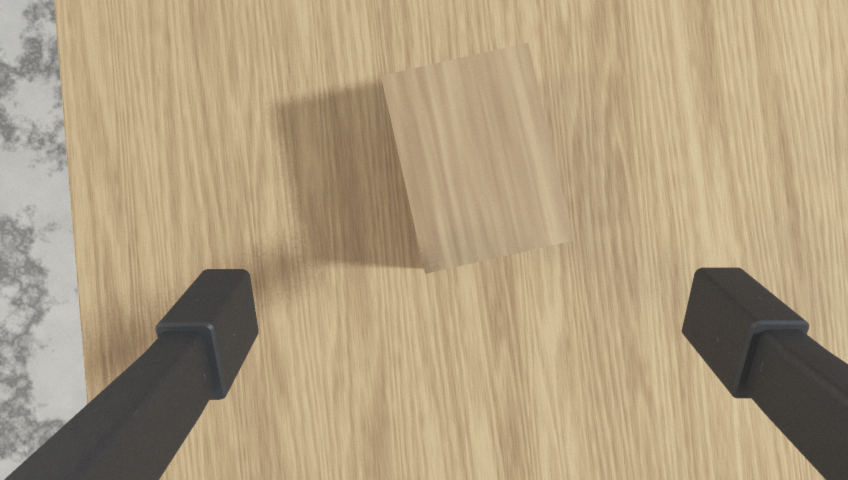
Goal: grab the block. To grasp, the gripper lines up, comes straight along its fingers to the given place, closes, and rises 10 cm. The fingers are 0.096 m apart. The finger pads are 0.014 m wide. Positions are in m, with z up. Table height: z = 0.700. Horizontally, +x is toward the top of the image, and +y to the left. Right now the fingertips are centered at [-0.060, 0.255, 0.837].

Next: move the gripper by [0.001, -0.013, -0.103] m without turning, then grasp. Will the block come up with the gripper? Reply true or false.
false
